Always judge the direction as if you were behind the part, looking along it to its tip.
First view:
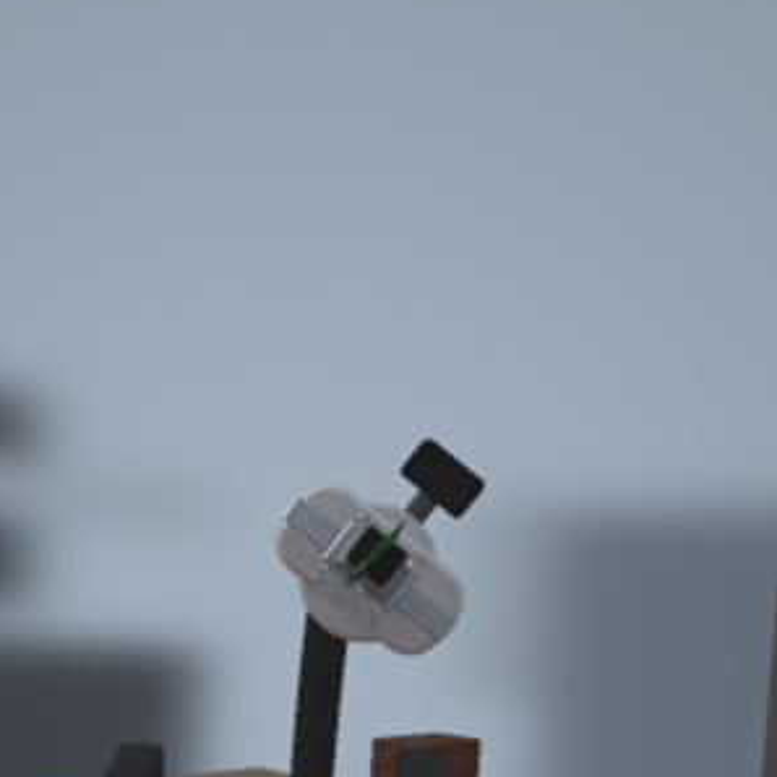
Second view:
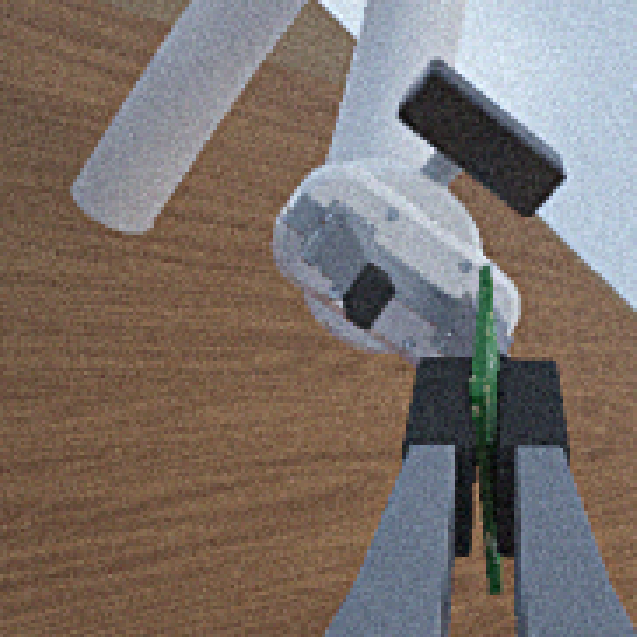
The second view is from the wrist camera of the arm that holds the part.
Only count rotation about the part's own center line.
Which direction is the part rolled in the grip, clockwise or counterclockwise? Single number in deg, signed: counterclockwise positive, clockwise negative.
6

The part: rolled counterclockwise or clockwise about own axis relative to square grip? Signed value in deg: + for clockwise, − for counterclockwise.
-6
